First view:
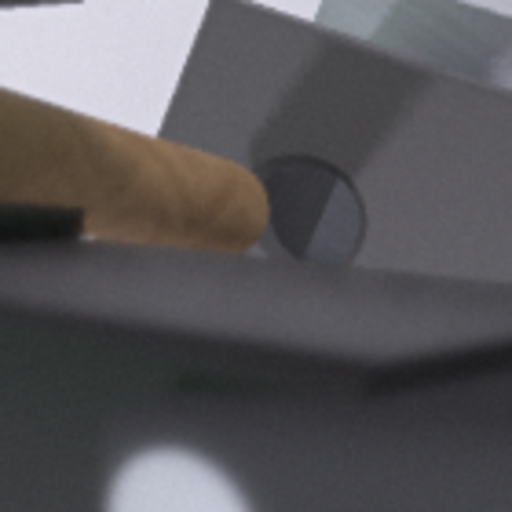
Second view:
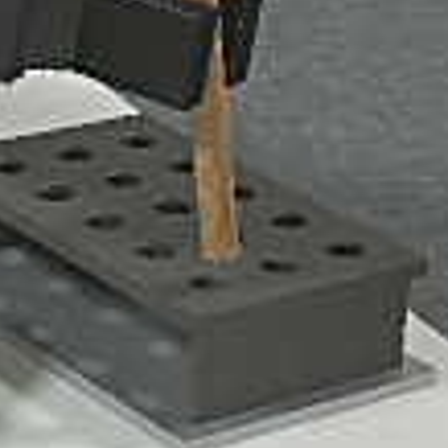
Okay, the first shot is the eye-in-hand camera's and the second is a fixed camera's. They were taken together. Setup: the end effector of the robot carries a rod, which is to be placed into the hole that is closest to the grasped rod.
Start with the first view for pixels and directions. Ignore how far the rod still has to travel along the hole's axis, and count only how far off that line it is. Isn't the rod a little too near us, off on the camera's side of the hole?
No
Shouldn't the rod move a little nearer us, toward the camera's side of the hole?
Yes
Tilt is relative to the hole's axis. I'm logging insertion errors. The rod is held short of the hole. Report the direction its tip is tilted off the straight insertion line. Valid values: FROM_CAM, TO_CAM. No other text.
FROM_CAM
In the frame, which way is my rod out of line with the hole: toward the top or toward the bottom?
top
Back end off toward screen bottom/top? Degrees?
Toward screen top, 8°
